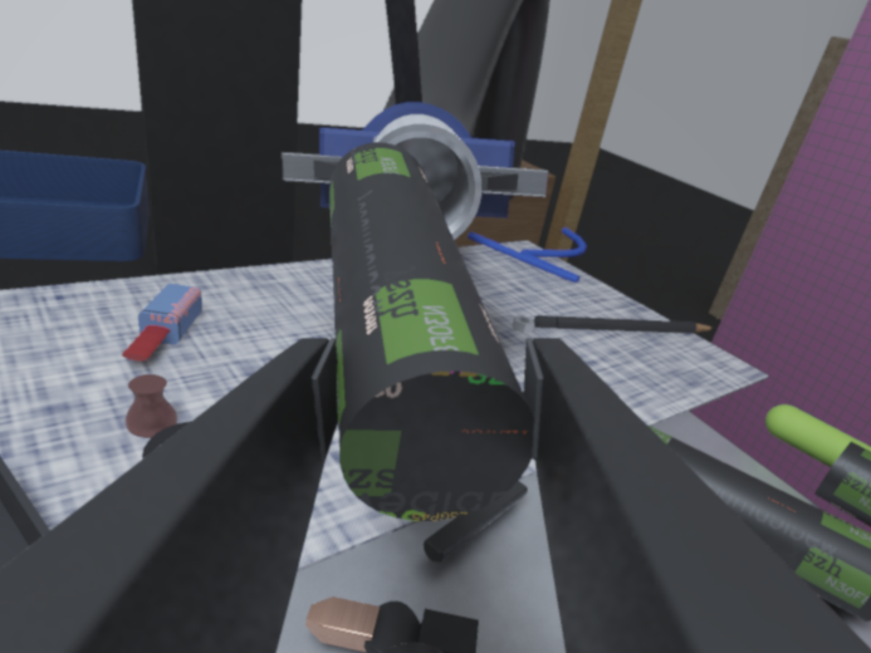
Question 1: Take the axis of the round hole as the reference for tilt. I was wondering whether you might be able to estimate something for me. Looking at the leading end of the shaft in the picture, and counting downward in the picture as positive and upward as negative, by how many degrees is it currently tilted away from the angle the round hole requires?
-9.7°

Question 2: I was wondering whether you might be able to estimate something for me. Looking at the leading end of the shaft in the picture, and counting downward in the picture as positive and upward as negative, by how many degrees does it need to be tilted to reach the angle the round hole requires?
+9.7°

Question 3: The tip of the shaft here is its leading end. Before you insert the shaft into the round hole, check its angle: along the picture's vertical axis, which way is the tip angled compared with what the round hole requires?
Up

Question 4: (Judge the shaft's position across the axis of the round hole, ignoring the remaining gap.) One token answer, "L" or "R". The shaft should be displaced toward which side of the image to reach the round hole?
R

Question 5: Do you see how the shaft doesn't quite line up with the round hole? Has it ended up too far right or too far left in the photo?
It's ended up too far left.

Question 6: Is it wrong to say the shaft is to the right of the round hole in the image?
Yes

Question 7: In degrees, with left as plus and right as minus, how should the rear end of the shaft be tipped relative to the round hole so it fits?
+6.2°

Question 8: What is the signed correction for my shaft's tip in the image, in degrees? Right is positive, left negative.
6.2°
